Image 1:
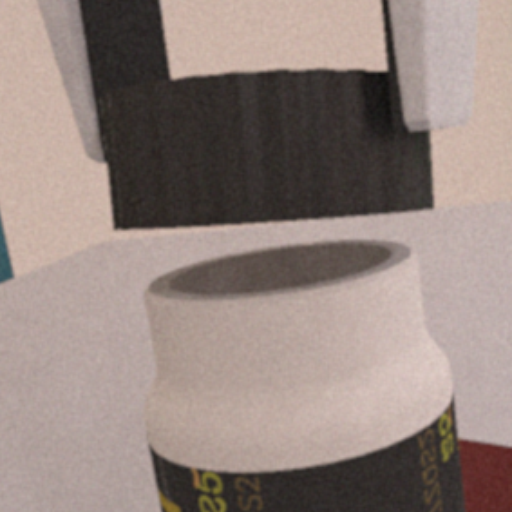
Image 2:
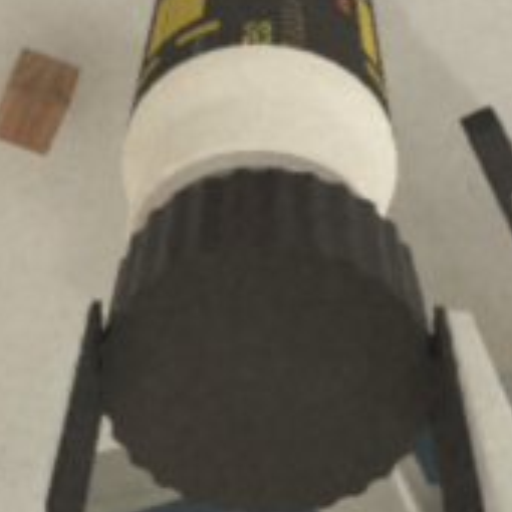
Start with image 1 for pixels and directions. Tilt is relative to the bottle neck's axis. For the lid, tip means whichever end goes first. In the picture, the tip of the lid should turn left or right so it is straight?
right
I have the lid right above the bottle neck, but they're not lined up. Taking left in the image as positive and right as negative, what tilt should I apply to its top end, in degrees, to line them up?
4°
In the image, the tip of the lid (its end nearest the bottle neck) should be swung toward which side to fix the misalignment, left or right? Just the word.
right
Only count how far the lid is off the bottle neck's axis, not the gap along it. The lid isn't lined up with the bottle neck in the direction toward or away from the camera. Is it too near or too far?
Too near
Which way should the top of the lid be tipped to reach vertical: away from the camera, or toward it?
toward
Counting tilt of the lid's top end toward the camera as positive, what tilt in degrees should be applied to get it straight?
6°
